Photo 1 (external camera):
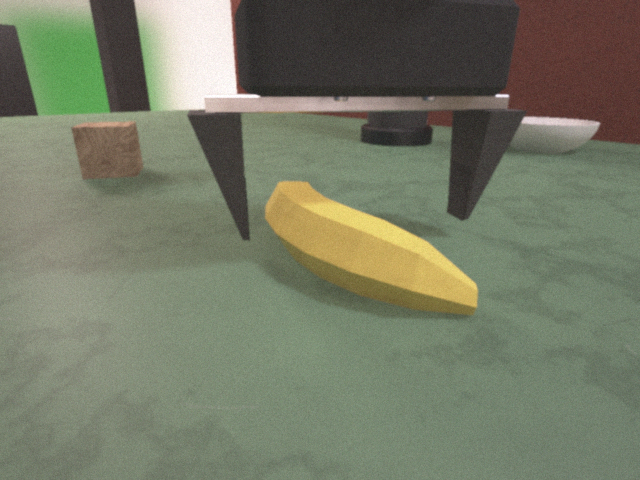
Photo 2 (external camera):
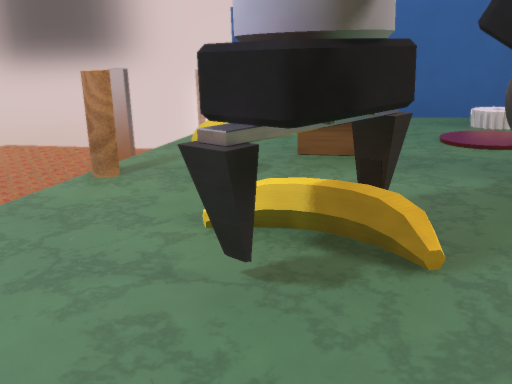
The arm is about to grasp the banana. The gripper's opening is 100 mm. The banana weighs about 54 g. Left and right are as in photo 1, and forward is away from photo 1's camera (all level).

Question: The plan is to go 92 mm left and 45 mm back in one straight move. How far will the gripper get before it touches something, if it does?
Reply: About 59 mm
